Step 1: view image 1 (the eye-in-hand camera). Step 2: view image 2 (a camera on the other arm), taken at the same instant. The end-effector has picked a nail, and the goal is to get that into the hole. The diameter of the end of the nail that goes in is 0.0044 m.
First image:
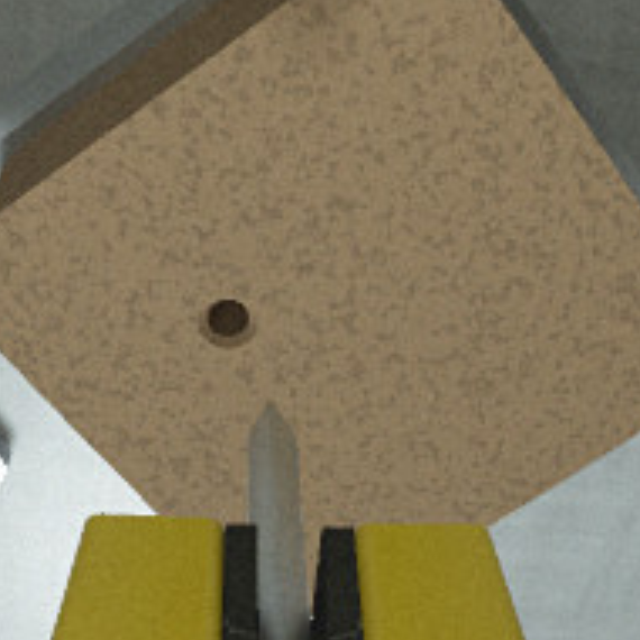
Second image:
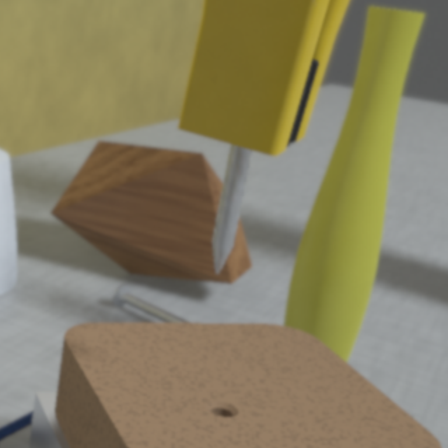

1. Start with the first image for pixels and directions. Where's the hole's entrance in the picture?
[228, 322]

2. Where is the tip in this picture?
[269, 402]

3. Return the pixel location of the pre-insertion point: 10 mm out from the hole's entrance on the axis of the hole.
[228, 368]

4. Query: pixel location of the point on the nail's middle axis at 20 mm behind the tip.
[276, 537]

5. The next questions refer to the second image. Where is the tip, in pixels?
[217, 273]

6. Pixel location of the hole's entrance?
[222, 409]

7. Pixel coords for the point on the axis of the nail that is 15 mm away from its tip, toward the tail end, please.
[230, 203]

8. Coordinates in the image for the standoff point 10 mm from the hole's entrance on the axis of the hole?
[231, 366]

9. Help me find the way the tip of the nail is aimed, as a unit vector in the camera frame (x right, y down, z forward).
[-0.12, 0.93, 0.35]

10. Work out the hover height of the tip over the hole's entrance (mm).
27.9 mm

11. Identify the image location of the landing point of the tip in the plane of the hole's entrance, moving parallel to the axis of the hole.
[194, 392]

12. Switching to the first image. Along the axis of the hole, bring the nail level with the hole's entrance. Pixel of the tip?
[262, 265]

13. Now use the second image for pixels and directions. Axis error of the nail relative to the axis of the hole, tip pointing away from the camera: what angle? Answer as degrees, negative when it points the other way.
0

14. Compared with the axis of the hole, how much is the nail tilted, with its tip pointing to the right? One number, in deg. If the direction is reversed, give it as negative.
0

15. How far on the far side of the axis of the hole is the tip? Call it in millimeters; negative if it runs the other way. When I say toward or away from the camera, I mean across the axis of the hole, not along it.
4.9

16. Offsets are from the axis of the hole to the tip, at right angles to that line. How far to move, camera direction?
4.9 mm toward the camera.
